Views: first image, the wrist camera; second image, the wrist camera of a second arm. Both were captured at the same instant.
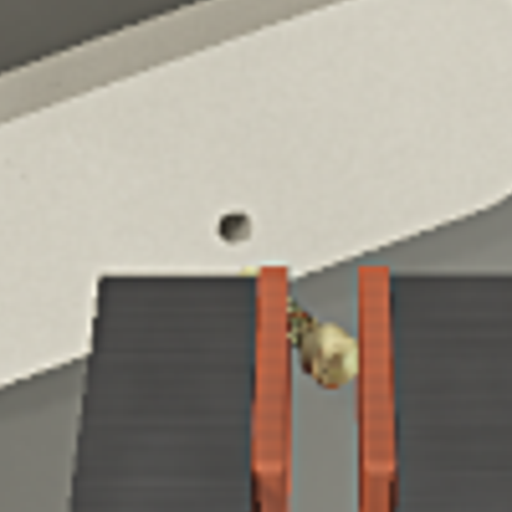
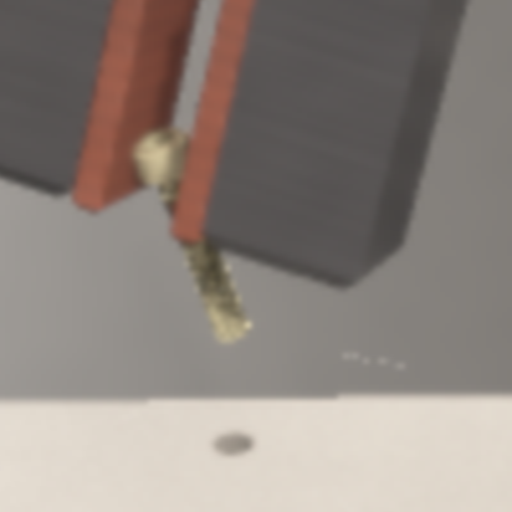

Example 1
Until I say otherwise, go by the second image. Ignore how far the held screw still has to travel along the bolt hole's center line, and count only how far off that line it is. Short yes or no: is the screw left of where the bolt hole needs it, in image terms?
No

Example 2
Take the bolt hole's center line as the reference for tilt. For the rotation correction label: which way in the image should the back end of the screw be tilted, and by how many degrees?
Right, 15.4°

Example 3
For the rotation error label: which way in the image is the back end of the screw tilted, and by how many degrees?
Left, 15.4°

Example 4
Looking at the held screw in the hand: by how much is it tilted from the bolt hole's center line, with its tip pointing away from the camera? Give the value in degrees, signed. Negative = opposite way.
-4.6

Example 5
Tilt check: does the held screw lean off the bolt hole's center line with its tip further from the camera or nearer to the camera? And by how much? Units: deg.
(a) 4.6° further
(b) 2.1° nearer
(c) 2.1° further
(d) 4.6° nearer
d
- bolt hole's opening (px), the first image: (235, 228)
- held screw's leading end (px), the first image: (246, 281)
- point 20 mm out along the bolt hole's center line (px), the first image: (274, 330)
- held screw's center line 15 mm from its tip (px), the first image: (325, 352)
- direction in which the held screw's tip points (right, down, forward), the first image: [-0.49, -0.40, 0.78]
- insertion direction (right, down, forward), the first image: [-0.23, -0.47, 0.85]
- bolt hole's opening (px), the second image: (233, 444)
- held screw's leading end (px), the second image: (233, 332)
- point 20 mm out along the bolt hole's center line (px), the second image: (215, 229)
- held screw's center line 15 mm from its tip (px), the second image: (169, 167)
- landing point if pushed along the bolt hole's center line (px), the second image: (242, 445)
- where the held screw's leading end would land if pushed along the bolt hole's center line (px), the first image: (227, 229)
